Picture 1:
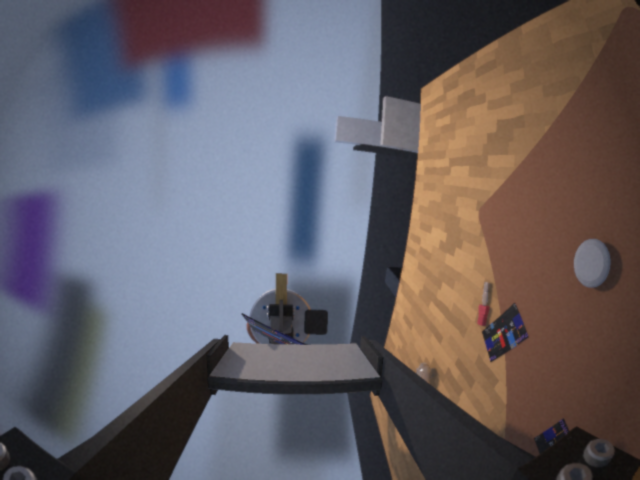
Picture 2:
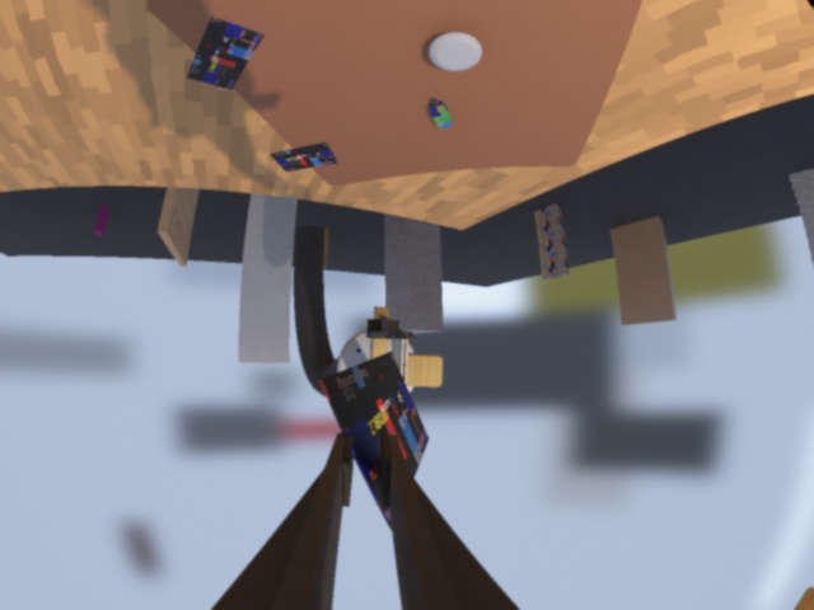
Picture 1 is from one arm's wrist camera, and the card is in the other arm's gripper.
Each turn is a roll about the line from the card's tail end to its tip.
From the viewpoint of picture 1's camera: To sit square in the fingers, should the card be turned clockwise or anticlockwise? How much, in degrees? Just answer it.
Anticlockwise, 26.0 degrees

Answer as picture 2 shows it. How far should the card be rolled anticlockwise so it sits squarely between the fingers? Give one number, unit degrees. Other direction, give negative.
-26.0

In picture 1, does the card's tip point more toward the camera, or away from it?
Toward

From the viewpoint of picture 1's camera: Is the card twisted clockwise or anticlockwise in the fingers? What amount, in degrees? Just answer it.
Clockwise, 26.0 degrees

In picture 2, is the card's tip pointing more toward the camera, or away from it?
Away
